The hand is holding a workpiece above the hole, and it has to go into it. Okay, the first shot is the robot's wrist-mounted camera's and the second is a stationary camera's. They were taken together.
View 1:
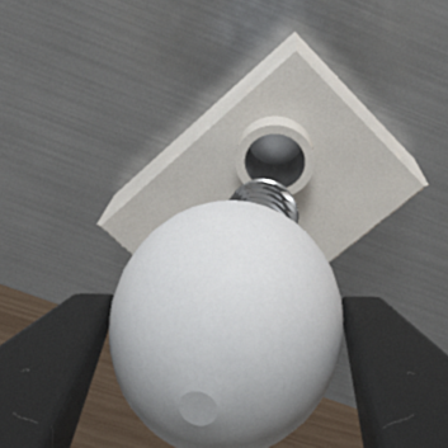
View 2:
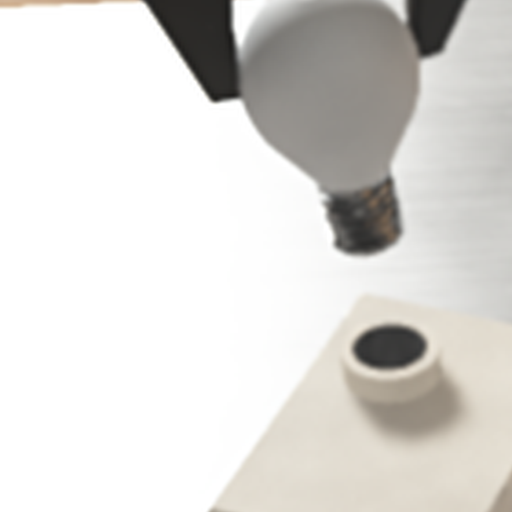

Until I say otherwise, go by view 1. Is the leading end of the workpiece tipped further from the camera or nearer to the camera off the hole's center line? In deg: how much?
Further, 3 degrees
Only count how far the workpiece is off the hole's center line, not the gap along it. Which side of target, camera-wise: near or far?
Near.
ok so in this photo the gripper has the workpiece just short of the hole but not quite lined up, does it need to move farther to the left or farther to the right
farther to the right
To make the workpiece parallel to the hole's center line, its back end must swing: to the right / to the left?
Right
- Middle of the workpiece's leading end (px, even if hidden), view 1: (263, 210)
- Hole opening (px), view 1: (274, 162)
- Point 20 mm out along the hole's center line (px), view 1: (274, 195)
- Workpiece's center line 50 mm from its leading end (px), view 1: (212, 366)
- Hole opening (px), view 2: (389, 347)
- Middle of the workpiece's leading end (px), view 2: (368, 236)
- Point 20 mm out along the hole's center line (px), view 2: (383, 272)
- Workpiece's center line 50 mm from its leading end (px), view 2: (316, 27)
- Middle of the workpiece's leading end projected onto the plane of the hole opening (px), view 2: (378, 347)
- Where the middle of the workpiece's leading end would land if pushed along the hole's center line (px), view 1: (266, 158)
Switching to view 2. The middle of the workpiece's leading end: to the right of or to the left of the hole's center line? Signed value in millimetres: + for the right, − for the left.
-3
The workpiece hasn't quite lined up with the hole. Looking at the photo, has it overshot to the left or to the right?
It has overshot to the left.
